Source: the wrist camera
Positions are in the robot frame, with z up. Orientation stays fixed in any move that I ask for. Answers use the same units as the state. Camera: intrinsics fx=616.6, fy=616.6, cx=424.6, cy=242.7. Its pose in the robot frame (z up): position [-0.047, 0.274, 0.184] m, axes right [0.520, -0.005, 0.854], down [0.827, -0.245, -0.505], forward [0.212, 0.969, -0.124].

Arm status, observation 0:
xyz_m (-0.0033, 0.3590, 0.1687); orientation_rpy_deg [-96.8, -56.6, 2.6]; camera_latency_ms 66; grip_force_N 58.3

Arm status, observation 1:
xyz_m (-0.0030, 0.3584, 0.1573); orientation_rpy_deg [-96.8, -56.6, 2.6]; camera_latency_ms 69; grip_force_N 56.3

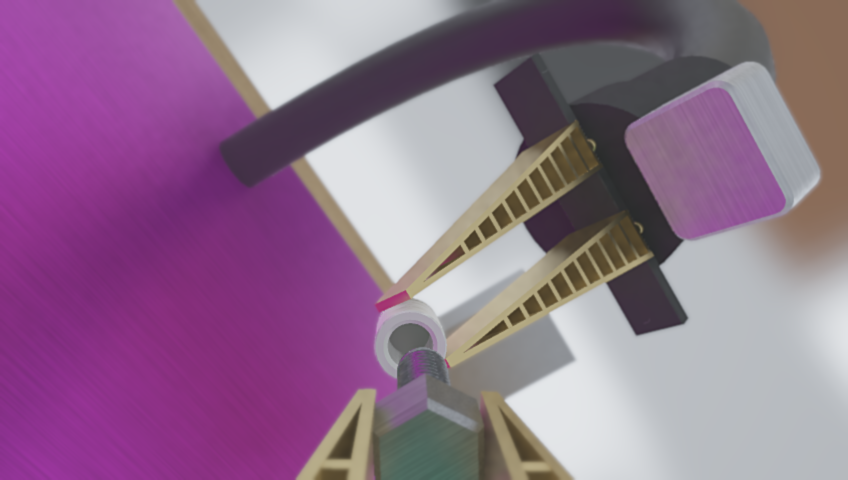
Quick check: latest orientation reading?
[-96.8, -56.6, 2.6]
